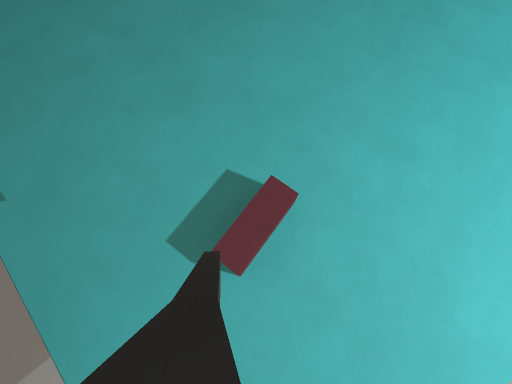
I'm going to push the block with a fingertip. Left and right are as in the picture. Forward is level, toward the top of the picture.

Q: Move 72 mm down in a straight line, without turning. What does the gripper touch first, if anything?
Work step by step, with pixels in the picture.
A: Path of the gripper's tip: (213, 255) to (227, 263)
Height above the table: 137 mm to 65 mm
Nothing is in the way.
Answer: Nothing
